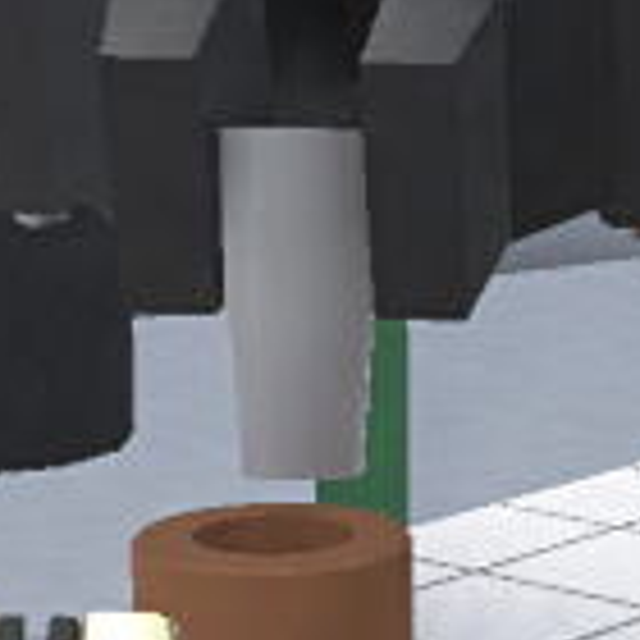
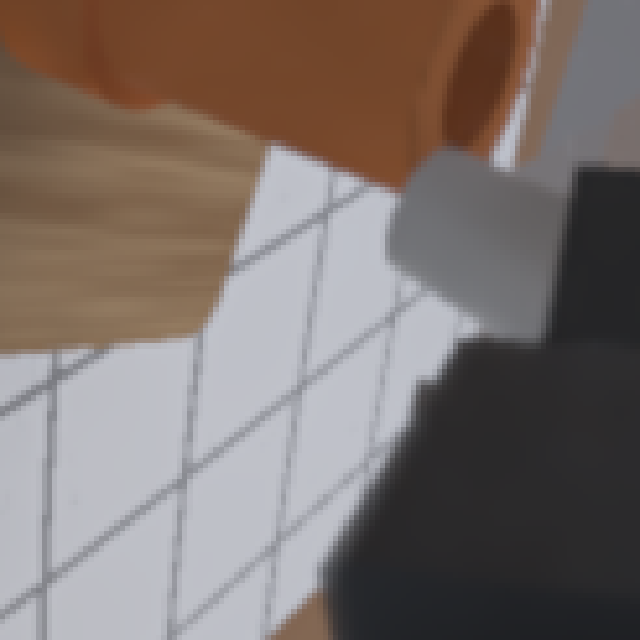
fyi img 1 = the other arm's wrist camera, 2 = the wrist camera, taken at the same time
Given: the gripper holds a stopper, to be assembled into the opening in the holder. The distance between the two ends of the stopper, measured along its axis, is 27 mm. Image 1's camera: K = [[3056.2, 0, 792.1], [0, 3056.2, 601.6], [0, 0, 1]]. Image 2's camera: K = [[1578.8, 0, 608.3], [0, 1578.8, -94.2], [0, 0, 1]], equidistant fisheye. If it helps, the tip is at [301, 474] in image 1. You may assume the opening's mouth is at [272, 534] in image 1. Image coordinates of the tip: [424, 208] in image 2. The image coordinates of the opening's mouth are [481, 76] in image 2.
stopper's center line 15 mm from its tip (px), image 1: [299, 284]
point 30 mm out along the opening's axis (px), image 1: [263, 137]
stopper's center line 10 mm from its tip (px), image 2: [544, 271]
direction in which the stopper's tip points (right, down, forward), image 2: [-0.86, -0.36, 0.37]
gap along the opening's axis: 1.8 mm
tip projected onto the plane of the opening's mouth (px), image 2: [402, 199]
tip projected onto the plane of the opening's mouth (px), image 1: [301, 496]
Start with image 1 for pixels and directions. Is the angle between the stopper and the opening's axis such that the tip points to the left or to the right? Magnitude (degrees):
0.8° left
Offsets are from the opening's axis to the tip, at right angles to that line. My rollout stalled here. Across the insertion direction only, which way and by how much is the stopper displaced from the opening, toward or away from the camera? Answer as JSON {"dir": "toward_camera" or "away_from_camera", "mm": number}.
{"dir": "away_from_camera", "mm": 12.1}
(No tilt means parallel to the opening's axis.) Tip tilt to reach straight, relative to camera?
6.8° away from the camera.
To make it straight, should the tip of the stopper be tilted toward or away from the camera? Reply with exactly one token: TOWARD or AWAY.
AWAY
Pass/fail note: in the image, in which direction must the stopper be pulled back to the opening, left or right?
Left
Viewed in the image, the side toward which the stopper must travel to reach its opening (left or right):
Left
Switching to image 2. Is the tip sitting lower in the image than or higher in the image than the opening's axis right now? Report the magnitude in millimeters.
10.4 mm lower
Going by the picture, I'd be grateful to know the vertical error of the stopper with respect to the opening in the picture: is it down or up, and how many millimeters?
Down, 10.4 mm
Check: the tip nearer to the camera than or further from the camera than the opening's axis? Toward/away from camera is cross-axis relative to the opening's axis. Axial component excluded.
nearer
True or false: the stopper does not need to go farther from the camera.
False
